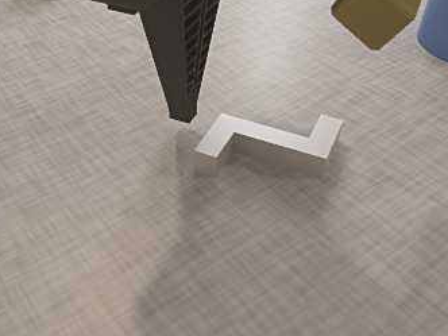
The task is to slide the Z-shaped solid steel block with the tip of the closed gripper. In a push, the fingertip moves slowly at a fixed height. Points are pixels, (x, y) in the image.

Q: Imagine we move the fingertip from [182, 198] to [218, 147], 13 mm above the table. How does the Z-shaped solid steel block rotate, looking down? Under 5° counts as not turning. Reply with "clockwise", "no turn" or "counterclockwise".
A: clockwise
